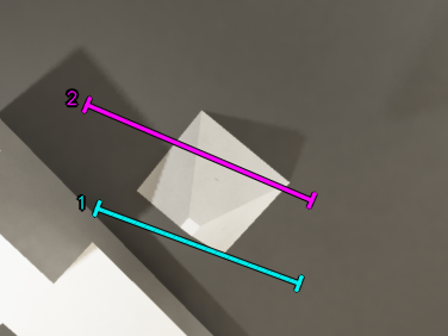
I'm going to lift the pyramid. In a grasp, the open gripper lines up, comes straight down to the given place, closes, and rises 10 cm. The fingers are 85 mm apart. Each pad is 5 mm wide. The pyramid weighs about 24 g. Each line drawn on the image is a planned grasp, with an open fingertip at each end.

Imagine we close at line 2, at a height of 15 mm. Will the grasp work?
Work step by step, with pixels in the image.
Open fingertips: (87, 104) and (311, 200)
Way in: clear.
The fingers overlap it by 5 mm from their tips.
They meet a corner or a slope.
That's too steep for friction to hold.
Answer: No
